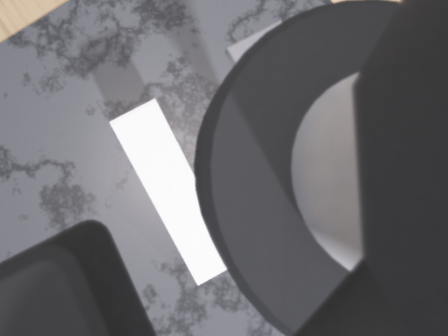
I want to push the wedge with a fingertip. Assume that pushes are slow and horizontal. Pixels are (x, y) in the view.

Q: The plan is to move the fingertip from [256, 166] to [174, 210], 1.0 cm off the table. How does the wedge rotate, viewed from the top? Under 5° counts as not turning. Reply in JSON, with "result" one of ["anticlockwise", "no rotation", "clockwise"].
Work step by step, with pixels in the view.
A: In the view, it goes mostly left.
The center of mass is at [165, 172].
The push's line passes below the center of mass.
Pushing left, below the center of mass, turns it clockwise.
Answer: {"result": "clockwise"}
